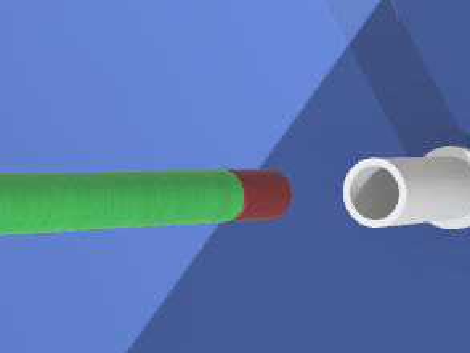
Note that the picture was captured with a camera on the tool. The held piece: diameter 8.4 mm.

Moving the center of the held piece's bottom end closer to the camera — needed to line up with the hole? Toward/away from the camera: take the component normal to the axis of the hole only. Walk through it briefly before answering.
Leading end at (274,193), hole at (374,192)
Gap along the axis ≈ 24.2 mm
Pushed straight in, it lands at (338,190)
Its miss has a component of 35.2 px farther from the camera
Scale that way ≈ 5.06 px/mm
Offset = 35.2 / 5.06 = 7.0 mm
Answer: yes
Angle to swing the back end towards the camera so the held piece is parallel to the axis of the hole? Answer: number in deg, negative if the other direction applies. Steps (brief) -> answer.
Leading end at (274,193)
50 mm back along its center line: (77,200)
If it were straight, that would be at (102,203)
The difference has a component of 26.2 px farther from the camera
At about 5.73 px/mm, that's 26.2 / 5.73 = 4.6 mm
Its back end leans asin(4.6 / 50) = 5° that way, so its leading end points closer to the camera
Answer: 5
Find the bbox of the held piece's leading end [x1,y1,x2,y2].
[258, 175, 289, 212]
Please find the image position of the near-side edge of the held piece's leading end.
(289,192)
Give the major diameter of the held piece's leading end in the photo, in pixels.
38
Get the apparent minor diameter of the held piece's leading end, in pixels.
31
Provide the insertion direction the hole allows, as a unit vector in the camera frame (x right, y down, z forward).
[0.56, 0.04, 0.83]
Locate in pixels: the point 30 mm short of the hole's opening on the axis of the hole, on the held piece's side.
(294,197)
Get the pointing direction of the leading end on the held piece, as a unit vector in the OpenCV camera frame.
[0.63, 0.04, 0.78]
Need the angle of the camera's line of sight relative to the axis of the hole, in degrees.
25
